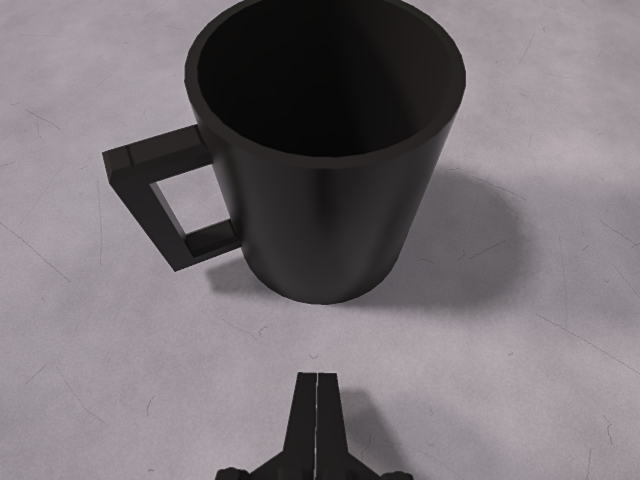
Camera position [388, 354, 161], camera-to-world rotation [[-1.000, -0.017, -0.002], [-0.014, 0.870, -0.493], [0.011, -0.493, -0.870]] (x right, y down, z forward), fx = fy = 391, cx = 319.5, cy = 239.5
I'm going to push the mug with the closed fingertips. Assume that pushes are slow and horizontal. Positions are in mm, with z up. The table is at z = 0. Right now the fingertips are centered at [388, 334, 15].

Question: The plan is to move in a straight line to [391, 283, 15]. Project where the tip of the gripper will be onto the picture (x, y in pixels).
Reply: [310, 264]

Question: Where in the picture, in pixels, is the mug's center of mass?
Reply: [308, 182]

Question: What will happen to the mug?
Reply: It slides along with almost no turn.

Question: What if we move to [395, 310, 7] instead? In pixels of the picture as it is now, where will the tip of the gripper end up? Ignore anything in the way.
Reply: [298, 333]
